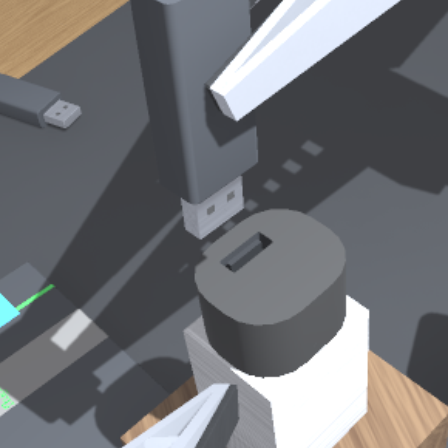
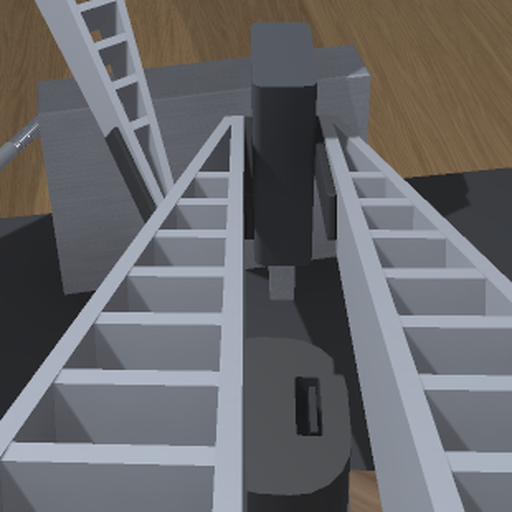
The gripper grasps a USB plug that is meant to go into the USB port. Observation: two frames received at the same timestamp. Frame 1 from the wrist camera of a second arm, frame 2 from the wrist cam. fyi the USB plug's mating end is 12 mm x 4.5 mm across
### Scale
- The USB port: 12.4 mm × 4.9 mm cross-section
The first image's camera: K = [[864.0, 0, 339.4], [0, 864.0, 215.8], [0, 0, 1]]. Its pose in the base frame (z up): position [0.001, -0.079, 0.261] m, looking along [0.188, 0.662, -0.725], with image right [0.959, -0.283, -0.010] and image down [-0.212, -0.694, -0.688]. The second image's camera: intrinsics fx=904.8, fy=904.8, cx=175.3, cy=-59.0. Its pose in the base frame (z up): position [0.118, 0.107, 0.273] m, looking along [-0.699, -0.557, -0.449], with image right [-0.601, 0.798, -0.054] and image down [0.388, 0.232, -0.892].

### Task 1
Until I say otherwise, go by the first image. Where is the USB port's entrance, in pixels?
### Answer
[246, 251]
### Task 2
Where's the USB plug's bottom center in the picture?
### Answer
[215, 218]
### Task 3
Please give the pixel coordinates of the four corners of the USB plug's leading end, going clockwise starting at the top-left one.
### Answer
[184, 229], [228, 198], [244, 208], [200, 240]
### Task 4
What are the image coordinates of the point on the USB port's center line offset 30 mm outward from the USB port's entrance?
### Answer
[233, 153]
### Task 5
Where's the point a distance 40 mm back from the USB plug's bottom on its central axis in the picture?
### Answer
[196, 45]
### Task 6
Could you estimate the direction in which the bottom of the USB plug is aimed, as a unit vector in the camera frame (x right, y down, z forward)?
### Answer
[-0.02, 0.72, 0.69]
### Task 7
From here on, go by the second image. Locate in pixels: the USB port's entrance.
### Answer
[308, 405]
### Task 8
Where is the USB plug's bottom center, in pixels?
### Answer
[280, 274]
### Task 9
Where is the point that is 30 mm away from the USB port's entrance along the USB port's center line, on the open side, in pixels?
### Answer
[310, 293]
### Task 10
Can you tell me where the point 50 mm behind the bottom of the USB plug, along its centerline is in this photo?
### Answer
[282, 66]
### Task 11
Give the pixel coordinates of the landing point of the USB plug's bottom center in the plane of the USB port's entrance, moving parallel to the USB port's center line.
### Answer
[280, 356]
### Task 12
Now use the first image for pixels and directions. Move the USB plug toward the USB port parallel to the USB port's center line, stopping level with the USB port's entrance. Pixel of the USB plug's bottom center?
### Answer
[227, 291]
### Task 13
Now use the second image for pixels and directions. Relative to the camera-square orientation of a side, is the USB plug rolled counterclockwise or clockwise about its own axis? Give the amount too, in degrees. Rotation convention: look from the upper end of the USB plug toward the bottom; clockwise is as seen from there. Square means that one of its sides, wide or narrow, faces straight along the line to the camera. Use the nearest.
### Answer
Counterclockwise, 3°
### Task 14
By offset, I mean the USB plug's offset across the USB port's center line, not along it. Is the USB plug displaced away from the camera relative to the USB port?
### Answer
Yes
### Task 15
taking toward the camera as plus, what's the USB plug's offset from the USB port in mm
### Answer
-11 mm
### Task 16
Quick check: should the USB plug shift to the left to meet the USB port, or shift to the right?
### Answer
It should shift to the right.
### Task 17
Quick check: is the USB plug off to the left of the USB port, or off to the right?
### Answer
It's off to the left.
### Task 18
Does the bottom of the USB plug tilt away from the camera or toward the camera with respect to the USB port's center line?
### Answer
Away
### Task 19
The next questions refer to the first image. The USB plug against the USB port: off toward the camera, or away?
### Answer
toward the camera
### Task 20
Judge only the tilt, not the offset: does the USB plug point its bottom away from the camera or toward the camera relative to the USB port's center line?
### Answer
Toward
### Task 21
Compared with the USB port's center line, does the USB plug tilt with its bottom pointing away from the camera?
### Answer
No
